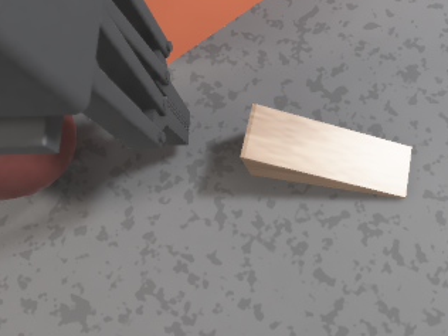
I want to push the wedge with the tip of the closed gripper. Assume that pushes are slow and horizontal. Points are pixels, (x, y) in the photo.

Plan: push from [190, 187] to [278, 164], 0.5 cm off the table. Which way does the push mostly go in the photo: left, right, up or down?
right

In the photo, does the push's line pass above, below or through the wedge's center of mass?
Through it

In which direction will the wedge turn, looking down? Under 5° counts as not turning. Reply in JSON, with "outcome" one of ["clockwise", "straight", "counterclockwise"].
{"outcome": "straight"}
